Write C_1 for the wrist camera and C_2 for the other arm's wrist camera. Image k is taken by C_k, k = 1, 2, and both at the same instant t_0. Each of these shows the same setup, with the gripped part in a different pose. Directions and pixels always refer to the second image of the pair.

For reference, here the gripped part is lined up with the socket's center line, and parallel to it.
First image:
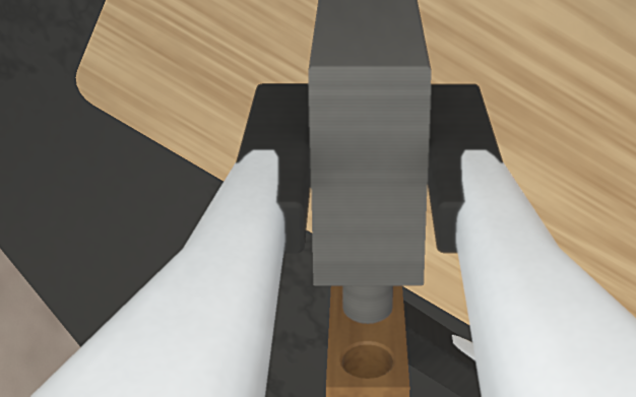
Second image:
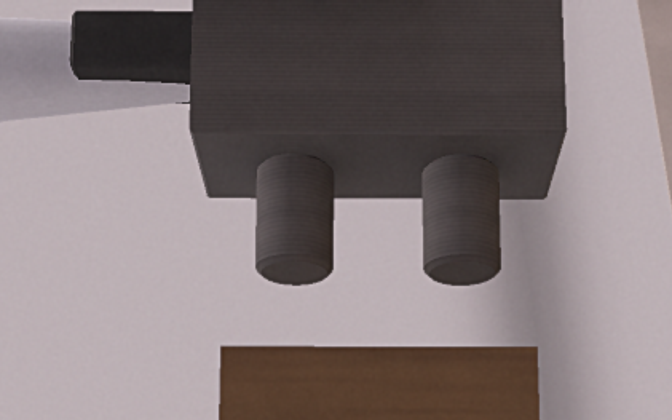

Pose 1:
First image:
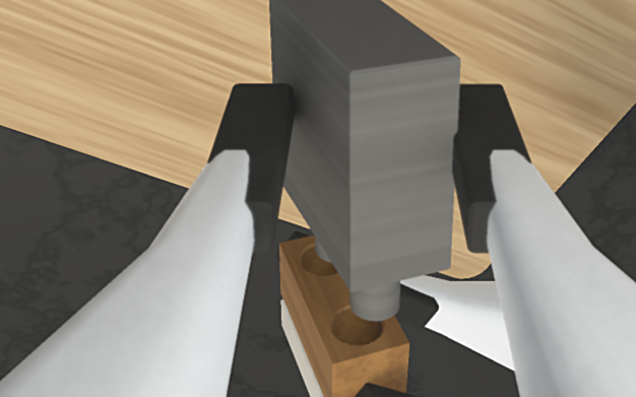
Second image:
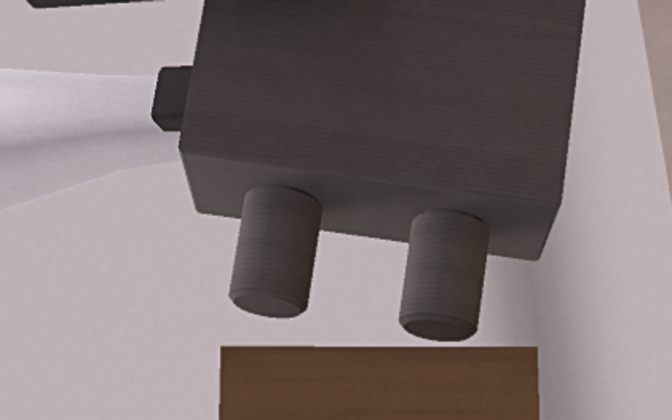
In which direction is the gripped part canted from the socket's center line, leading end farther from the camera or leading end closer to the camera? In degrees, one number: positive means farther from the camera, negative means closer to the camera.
2
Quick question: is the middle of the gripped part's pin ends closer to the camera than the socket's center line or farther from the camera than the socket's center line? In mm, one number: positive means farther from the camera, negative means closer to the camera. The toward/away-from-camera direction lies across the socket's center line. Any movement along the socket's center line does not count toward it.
-2
